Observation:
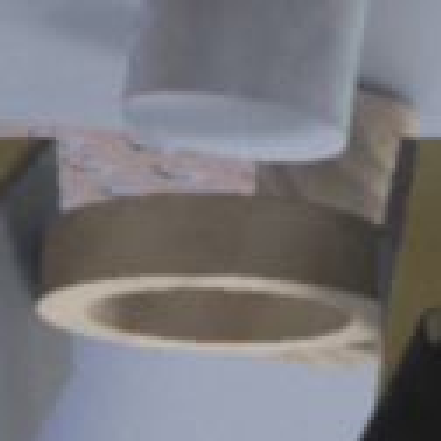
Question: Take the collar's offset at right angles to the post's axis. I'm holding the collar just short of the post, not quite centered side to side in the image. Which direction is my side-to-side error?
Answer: Rightward.
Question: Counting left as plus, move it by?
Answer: 0.7 mm
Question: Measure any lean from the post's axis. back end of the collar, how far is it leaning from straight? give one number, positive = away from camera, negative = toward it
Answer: -3°
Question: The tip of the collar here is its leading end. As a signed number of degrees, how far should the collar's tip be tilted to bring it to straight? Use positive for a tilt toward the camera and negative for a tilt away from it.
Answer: +3°
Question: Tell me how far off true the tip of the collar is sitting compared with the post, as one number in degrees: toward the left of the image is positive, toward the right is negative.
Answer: 6°
